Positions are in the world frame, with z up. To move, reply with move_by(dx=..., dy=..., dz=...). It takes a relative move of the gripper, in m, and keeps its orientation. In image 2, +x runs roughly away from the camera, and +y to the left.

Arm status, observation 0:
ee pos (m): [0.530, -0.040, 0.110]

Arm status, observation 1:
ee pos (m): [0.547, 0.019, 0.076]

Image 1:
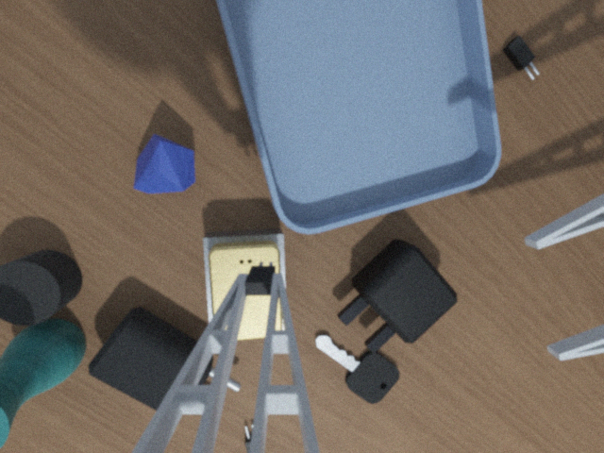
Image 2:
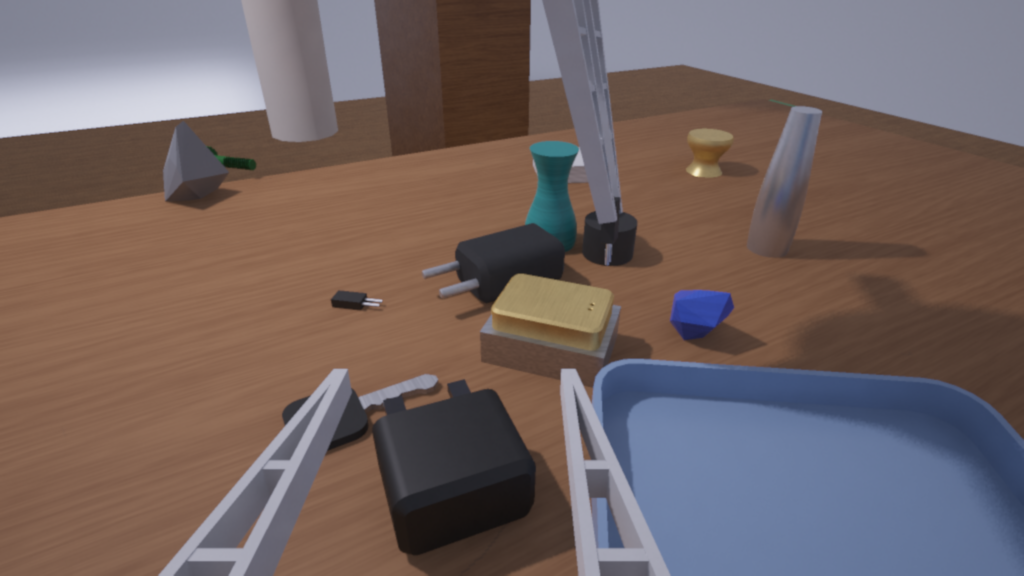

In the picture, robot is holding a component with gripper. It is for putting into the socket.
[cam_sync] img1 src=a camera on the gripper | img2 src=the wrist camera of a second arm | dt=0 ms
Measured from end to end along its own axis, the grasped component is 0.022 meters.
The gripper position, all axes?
[0.547, 0.019, 0.076]

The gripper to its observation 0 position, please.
move_by(dx=-0.017, dy=-0.059, dz=0.034)
